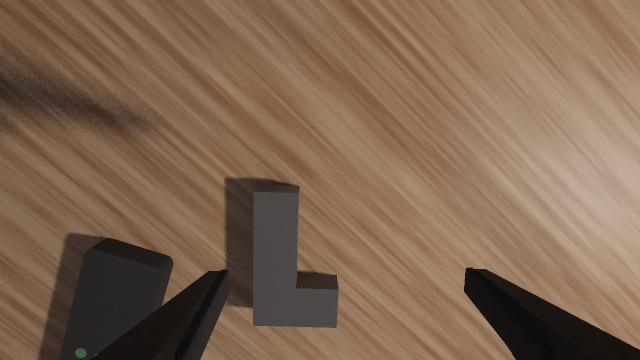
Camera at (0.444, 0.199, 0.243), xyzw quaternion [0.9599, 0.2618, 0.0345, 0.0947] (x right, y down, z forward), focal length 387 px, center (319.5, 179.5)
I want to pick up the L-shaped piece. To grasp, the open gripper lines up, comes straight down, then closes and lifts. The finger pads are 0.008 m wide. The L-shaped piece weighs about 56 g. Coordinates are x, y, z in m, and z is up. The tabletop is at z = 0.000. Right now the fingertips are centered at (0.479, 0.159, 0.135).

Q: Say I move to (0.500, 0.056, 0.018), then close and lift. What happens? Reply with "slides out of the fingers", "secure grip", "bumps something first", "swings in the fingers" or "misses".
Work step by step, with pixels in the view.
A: Open fingertips: (221, 341) and (331, 340)
Their height above the table: 0.018 m
Way in: clear.
Between the pads: nothing. They close 0.007 m to the side of it.
Answer: misses

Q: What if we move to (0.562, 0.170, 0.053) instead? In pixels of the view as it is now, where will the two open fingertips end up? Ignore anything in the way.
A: (412, 265) and (545, 264)

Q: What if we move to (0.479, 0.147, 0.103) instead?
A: (232, 267) and (416, 265)
